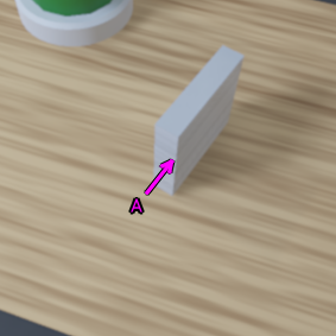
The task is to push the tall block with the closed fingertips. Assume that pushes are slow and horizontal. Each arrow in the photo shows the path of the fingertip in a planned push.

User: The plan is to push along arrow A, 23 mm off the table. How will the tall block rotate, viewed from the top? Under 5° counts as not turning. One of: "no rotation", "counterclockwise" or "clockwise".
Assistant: no rotation
